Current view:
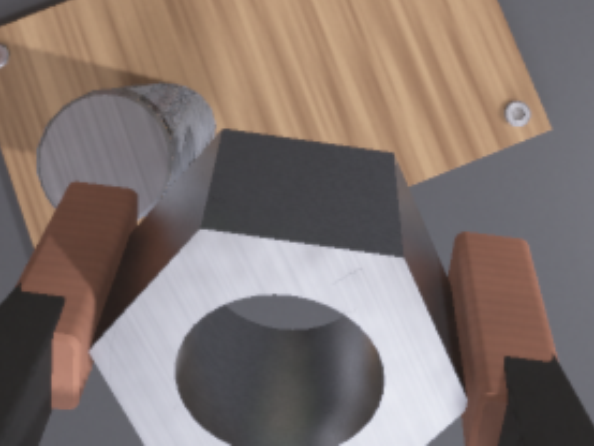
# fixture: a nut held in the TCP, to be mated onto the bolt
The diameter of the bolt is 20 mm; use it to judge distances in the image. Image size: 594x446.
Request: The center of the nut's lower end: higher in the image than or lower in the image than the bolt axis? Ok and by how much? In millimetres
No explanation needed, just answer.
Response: Lower, 8.6 mm
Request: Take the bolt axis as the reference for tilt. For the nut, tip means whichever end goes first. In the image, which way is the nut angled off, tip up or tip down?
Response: Tip up
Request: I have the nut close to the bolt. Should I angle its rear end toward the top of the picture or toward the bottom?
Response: Top
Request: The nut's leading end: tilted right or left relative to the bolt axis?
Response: Right
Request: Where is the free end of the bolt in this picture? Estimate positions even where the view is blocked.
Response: (104, 160)
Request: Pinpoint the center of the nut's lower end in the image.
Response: (288, 259)
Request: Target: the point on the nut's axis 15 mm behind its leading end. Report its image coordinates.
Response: (280, 362)
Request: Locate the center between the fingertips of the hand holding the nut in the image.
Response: (293, 239)
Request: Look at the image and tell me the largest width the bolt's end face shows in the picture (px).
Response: 133 px
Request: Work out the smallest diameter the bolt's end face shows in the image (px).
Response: 126 px
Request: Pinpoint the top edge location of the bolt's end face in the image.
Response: (105, 94)
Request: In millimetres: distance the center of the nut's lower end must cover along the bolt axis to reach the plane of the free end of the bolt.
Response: Unclear when looking along the axis: roughly 21 to 36 mm. A look from the side would help.
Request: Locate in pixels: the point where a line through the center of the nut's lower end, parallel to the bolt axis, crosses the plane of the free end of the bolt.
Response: (293, 224)
